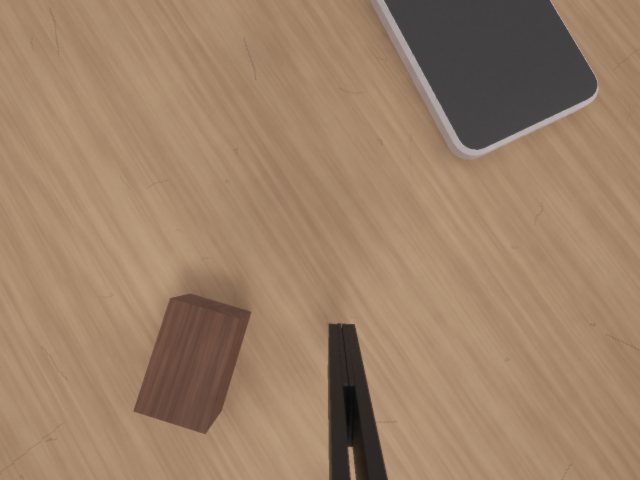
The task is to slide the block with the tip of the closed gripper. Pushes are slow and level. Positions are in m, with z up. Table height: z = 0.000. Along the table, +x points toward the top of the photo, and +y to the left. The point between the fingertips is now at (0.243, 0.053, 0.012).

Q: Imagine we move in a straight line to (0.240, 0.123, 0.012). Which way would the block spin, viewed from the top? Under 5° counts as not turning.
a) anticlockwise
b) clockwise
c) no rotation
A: a
